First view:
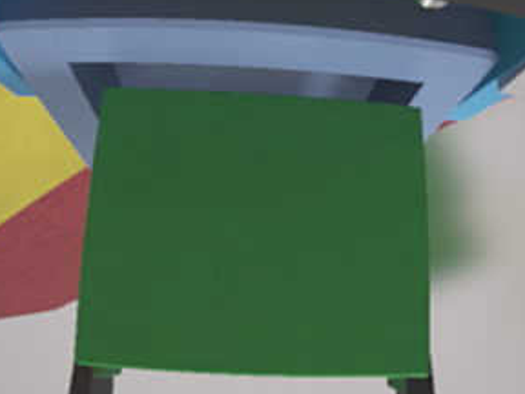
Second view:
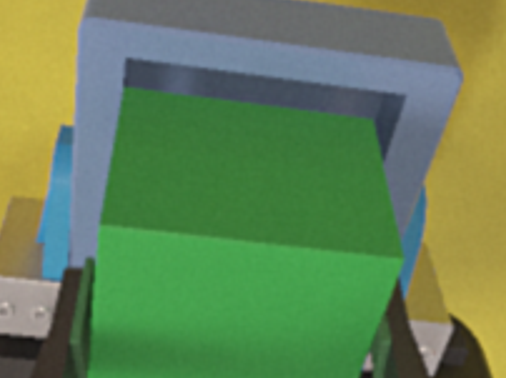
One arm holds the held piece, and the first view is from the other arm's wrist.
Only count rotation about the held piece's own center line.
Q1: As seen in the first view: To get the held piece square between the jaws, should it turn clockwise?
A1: No

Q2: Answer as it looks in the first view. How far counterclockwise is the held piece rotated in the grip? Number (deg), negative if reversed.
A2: -9

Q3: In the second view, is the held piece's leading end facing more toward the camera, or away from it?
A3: Away

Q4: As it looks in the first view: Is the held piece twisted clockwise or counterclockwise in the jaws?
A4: Clockwise
